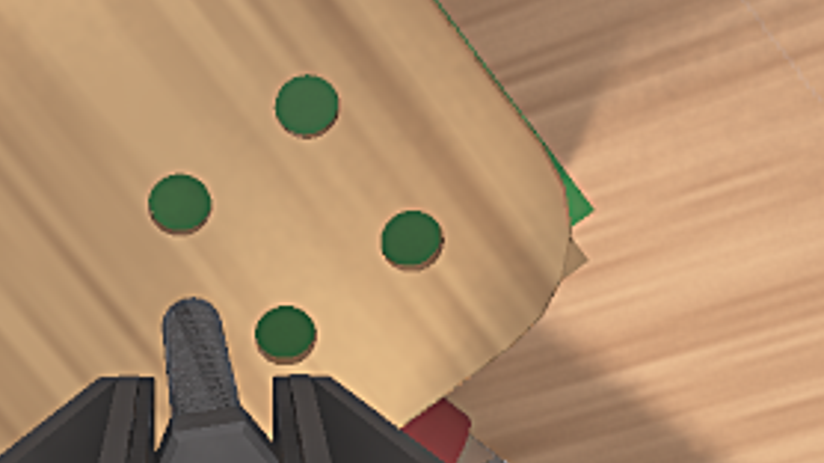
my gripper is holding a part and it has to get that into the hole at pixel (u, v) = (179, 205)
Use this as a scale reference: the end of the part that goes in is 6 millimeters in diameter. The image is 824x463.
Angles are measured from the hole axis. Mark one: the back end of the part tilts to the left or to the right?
right

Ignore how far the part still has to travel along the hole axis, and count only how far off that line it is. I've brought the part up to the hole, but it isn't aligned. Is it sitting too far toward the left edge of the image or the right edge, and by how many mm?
The right edge, 1.5 mm

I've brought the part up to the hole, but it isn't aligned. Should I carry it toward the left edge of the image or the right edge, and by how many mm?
The left edge, 1.5 mm

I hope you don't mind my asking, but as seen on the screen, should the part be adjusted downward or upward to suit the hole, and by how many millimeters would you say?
Upward, 6.7 mm

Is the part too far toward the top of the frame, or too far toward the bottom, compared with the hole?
Too far toward the bottom
